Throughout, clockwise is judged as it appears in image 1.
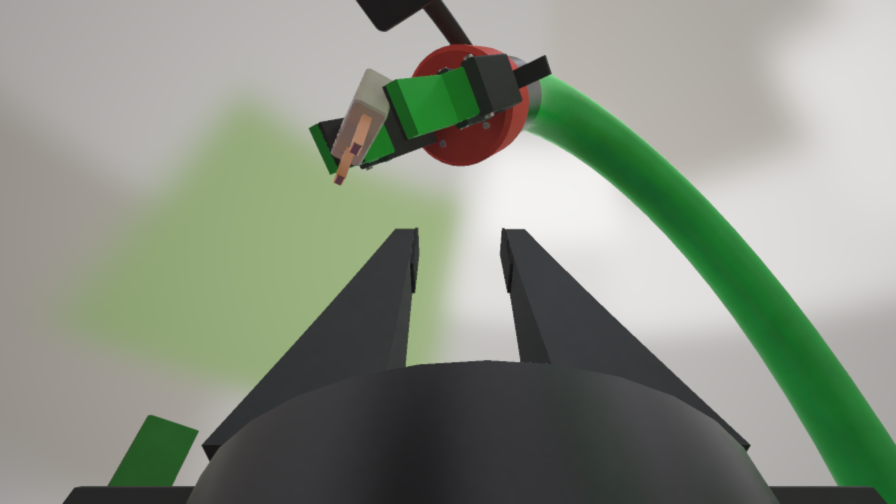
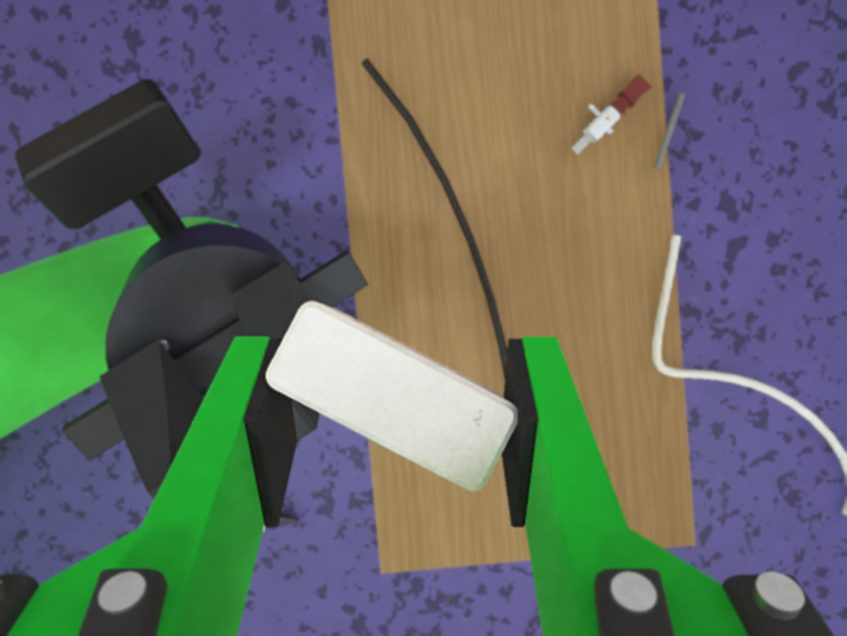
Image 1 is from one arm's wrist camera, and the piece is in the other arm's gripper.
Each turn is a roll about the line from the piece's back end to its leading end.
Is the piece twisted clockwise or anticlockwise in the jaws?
Anticlockwise
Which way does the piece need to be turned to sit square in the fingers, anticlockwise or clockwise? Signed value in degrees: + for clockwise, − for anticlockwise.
27
